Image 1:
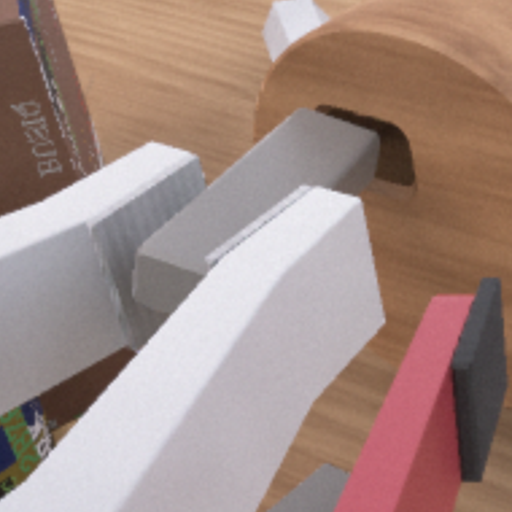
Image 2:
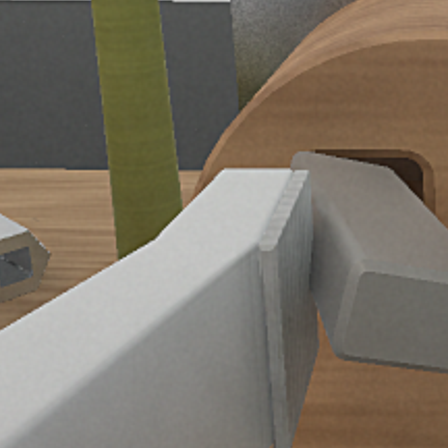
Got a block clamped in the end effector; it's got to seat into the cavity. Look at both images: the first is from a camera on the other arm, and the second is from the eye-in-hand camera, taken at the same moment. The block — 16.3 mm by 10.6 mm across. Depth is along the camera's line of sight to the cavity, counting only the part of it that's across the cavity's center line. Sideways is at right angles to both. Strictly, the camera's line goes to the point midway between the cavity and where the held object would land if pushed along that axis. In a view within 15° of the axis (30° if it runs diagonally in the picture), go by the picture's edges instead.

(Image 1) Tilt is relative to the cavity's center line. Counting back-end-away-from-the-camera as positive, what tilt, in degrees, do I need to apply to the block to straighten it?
17.7 degrees
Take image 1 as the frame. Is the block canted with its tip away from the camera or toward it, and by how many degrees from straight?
Tip away from the camera, 17.7°
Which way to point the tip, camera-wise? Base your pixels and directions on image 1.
Toward the camera.
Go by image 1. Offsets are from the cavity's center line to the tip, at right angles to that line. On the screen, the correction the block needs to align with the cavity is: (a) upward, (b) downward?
(b) downward
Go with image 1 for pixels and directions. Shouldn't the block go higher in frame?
No
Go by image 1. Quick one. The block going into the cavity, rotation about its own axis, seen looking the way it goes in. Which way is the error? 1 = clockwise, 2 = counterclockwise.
1
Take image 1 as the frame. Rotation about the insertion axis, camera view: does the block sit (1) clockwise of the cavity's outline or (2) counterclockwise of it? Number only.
1
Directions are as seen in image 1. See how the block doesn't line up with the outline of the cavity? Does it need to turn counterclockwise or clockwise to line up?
counterclockwise
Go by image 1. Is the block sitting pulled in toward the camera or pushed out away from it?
Pushed out away from the camera, 1.2 mm.
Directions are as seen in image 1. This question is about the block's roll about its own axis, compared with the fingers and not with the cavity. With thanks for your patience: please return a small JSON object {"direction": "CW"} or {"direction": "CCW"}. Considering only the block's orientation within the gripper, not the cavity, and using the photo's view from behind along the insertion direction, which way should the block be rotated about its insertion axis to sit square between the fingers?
{"direction": "CCW"}
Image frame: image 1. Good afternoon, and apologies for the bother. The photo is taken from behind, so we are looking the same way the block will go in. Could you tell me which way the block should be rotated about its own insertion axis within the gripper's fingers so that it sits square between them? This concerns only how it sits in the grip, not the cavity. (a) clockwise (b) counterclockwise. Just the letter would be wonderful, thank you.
b
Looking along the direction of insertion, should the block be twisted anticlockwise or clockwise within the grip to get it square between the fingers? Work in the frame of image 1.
anticlockwise
